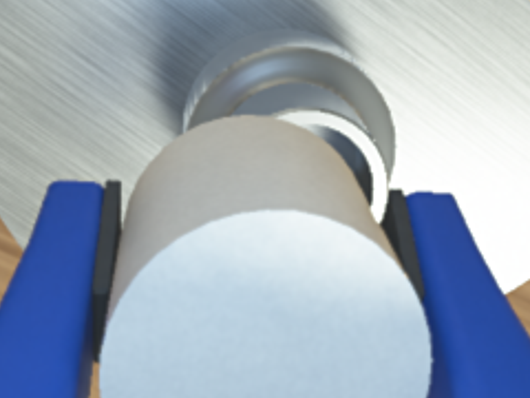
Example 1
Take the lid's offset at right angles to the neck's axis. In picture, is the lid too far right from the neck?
No

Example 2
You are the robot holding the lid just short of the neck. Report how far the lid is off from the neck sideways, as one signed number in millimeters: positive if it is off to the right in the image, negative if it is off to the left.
-9.5 mm

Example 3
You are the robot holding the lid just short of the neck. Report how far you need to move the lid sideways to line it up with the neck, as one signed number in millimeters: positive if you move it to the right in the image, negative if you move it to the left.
+9.5 mm

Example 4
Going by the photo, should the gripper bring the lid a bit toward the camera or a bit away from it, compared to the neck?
A bit away from the camera, 8.0 mm.
